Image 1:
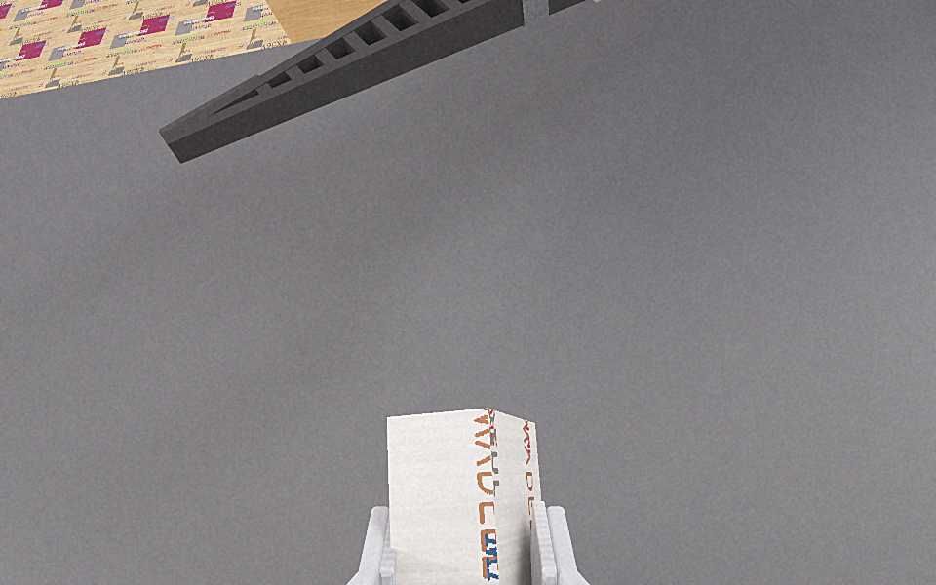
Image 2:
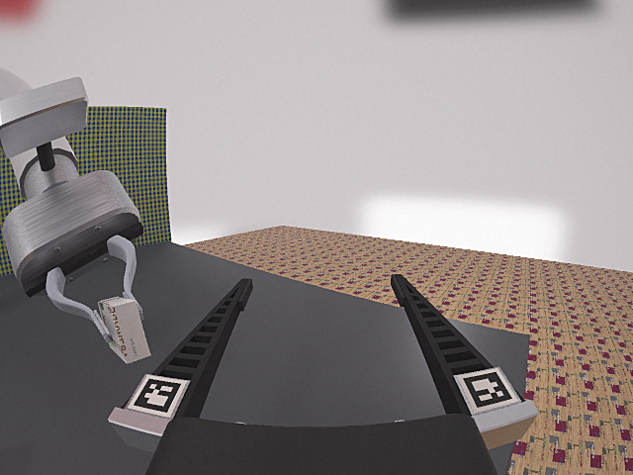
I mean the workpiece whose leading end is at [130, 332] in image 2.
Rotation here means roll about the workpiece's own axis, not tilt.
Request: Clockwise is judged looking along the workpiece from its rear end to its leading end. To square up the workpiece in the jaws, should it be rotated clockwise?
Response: Yes
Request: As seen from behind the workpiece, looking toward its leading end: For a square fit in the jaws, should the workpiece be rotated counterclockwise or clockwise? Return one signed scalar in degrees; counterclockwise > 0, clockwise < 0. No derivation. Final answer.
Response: -17
